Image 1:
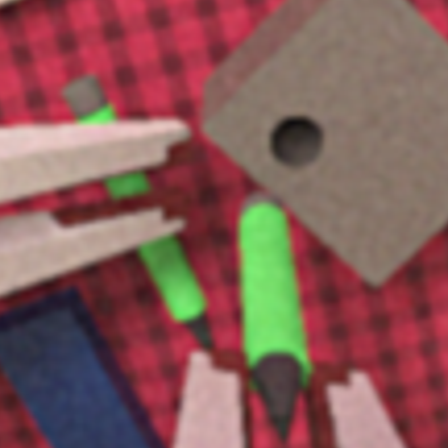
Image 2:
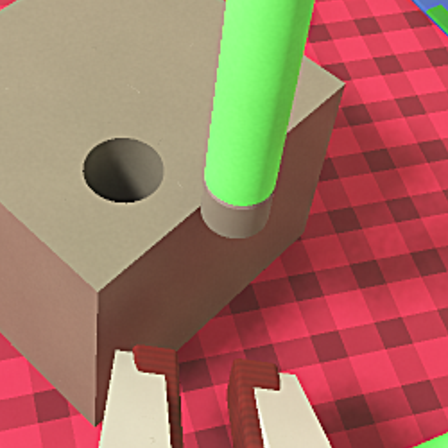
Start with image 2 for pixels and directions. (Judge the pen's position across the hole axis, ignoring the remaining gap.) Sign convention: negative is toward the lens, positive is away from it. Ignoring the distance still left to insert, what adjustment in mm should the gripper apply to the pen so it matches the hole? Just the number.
6.2

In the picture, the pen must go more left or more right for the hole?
More left

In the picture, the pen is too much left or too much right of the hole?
Too much right
